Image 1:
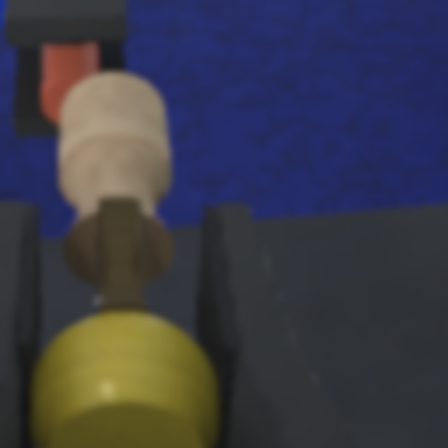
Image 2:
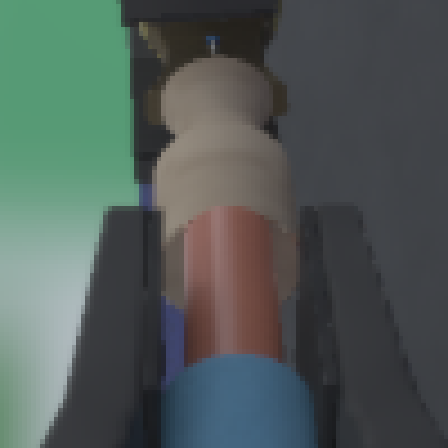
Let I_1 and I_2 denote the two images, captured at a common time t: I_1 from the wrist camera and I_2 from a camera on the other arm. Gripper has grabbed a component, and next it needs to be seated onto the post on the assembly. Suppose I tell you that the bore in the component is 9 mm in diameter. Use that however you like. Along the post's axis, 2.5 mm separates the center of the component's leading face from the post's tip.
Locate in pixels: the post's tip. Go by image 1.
(71, 103)
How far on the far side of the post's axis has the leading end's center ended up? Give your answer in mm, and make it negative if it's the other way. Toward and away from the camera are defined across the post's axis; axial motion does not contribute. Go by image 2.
6.1
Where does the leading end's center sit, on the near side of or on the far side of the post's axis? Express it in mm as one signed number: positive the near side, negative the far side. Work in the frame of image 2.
-6.1
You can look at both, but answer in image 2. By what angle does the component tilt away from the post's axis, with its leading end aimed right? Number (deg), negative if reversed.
1.2
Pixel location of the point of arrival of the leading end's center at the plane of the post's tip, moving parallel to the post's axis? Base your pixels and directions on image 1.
(112, 103)
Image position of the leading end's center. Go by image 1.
(112, 113)
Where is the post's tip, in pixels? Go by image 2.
(228, 240)
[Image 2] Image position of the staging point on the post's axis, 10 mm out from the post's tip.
(225, 173)
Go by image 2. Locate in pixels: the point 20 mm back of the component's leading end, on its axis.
(220, 143)
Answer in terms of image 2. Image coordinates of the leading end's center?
(229, 269)
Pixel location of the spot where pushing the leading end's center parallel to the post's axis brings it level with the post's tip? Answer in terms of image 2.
(230, 287)
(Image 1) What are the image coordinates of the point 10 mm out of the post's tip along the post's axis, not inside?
(71, 147)
